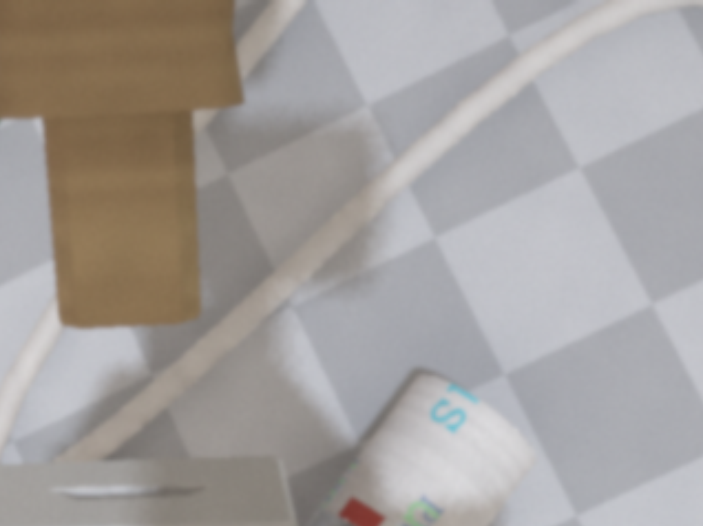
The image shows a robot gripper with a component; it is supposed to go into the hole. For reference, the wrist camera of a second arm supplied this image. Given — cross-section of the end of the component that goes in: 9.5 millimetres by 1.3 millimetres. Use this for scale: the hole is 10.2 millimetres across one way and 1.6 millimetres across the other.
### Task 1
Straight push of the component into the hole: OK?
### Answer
No. Swing the component's back end 3 deg towards the camera, pivoting on its tip. Move the component 7.8 mm towards the camera. Then push it straight in.

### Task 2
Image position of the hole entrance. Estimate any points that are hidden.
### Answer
(132, 491)

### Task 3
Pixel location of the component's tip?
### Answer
(130, 324)

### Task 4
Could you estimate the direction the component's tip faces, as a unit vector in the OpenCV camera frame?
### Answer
[0.05, 0.89, 0.45]

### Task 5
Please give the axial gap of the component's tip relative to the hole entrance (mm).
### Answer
8.6

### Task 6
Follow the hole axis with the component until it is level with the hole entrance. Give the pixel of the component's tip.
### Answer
(134, 445)

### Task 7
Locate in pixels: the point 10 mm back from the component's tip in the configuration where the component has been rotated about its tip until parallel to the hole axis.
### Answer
(124, 170)
